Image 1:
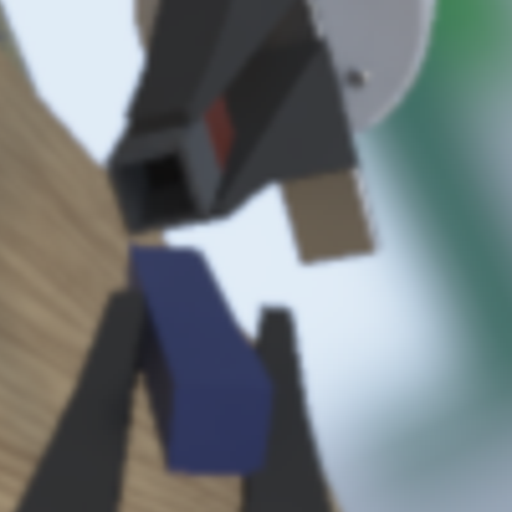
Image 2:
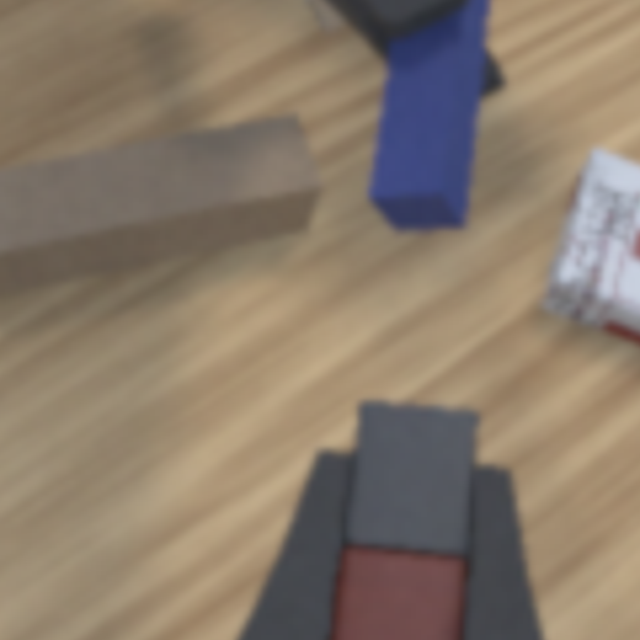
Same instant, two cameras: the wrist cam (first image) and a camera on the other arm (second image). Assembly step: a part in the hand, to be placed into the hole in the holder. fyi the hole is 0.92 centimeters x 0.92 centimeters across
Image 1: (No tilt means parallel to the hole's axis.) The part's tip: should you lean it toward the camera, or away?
toward

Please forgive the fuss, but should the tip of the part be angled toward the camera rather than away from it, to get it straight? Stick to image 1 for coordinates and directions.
Yes

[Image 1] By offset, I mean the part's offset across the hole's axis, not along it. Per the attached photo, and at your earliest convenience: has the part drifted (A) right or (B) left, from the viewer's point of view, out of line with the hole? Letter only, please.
A

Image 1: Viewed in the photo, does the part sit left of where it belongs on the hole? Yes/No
No

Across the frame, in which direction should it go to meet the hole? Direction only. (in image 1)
left

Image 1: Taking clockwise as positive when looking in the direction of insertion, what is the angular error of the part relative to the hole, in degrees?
22°

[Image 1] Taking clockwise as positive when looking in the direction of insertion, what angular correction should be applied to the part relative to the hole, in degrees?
-22°

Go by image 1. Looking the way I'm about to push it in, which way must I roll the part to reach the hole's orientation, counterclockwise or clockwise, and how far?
Counterclockwise, 22°.

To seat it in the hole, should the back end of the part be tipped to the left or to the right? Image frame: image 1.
left

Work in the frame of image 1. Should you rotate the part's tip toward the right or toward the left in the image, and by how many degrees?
Toward the right, 12°
